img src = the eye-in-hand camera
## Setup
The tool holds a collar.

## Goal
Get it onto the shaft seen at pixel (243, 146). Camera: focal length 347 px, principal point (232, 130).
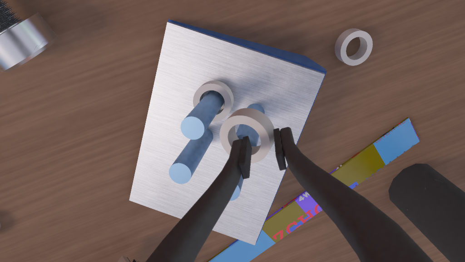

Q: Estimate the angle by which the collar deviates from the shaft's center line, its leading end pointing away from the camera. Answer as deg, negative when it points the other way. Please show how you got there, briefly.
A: Leading end at (250, 131)
10 mm back along its center line: (242, 142)
If it were straight, that would be at (248, 140)
The difference has a component of 4.2 px further from the camera
At about 2.34 px/mm, that's 4.2 / 2.34 = 1.8 mm
Its tail end leans asin(1.8 / 10) = 10° that way, so its leading end points nearer to the camera
Final answer: -10

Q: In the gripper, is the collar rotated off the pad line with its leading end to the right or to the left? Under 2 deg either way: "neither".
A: right

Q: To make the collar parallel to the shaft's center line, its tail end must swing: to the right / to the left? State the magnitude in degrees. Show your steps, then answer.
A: Leading end at (250, 131)
10 mm back along its center line: (242, 142)
If it were straight, that would be at (248, 140)
The difference has a component of 4.9 px to the left
At about 2.55 px/mm, that's 4.9 / 2.55 = 1.9 mm
Its tail end leans asin(1.9 / 10) = 11° that way, so its leading end points to the right
Final answer: right, 11 deg

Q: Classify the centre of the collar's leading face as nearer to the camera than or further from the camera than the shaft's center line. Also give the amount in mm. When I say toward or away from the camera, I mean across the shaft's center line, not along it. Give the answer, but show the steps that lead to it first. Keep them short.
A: Leading end at (250, 131), shaft at (243, 146)
Gap along the axis ≈ 3.2 mm
Pushed straight on, it lands at (251, 128)
Its miss has a component of 18.8 px nearer to the camera
Scale that way ≈ 2.14 px/mm
Offset = 18.8 / 2.14 = 8.8 mm
Final answer: nearer, 8.8 mm
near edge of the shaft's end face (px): (247, 135)
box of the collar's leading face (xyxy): [227, 107, 275, 153]
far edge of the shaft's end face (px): (240, 156)
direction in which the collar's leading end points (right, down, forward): [0.39, -0.44, 0.81]
